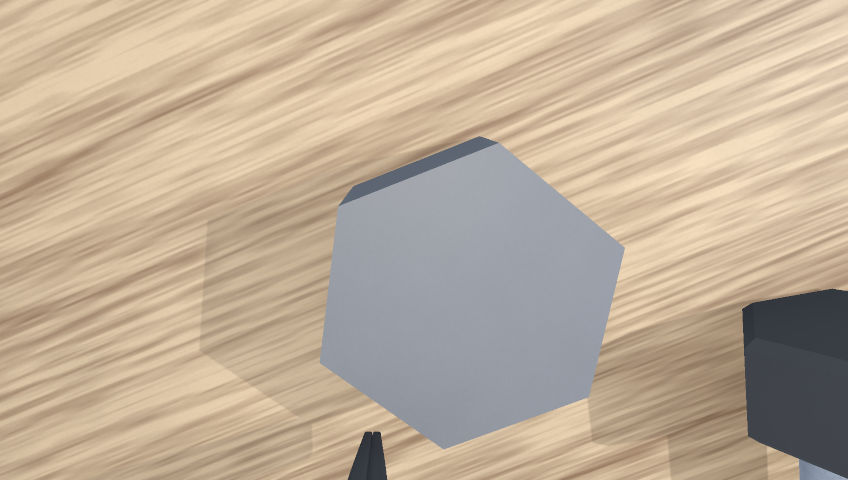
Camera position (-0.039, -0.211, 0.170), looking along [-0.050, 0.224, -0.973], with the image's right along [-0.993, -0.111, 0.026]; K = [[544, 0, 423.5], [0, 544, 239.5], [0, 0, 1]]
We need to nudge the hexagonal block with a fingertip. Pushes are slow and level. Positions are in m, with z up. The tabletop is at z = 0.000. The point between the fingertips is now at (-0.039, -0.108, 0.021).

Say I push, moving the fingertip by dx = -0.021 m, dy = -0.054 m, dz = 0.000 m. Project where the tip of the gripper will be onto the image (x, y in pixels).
(461, 292)

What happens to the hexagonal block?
It slides along with almost no turn.
